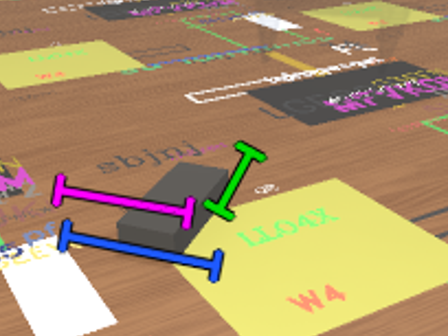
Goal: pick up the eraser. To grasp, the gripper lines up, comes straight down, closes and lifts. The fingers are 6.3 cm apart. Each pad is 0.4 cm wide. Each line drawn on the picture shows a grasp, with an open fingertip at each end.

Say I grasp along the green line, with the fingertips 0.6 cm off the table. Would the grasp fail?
Yes
